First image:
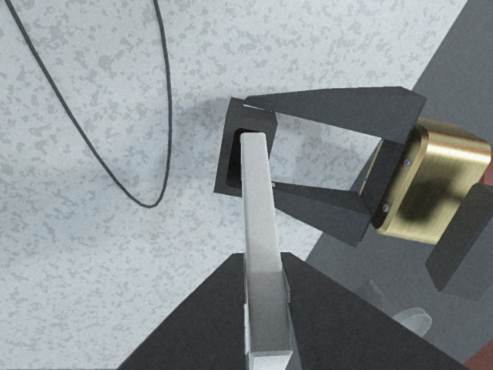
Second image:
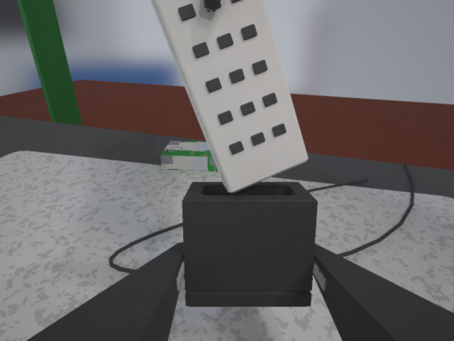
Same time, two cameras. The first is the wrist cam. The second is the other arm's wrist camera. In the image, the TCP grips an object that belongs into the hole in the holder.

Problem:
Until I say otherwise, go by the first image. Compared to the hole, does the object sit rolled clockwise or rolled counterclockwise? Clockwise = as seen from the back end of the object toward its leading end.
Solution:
Counterclockwise
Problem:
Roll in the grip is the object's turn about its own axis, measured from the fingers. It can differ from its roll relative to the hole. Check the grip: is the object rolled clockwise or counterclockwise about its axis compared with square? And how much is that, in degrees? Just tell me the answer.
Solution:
0.1° counterclockwise
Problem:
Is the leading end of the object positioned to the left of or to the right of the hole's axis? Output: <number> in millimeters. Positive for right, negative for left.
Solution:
5.1
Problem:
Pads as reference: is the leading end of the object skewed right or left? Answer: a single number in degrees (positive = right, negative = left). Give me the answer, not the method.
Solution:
-1.2
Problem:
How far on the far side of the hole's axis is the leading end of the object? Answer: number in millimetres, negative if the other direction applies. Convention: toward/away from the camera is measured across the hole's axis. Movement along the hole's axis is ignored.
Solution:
-6.6
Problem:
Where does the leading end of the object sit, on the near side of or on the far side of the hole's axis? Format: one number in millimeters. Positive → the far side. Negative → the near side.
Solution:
-6.6
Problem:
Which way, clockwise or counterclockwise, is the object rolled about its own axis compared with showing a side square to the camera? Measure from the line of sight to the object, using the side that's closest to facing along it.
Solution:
Clockwise
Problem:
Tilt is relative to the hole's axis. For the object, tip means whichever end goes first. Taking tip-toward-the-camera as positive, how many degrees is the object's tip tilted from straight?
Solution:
21.0 degrees
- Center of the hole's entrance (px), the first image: (243, 160)
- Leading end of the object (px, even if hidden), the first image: (252, 155)
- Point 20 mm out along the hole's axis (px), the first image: (242, 174)
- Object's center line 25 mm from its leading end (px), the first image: (255, 188)
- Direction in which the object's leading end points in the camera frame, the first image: [-0.05, -0.75, 0.66]
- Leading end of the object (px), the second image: (265, 173)
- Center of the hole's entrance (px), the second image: (247, 189)
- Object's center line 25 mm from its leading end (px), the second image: (246, 117)
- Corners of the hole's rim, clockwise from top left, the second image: (203, 184), (288, 184), (297, 195), (200, 195)
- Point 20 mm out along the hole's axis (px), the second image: (247, 144)
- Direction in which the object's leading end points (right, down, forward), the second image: [0.34, 0.89, 0.31]
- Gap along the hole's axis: 8.0 mm
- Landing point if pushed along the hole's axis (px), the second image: (265, 192)
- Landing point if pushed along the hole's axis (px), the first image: (252, 150)
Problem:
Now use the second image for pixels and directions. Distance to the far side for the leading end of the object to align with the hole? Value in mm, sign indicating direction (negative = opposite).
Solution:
3.3
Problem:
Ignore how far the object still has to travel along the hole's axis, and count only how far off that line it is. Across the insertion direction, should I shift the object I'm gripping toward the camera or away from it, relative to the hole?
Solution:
I should shift it away from the camera.
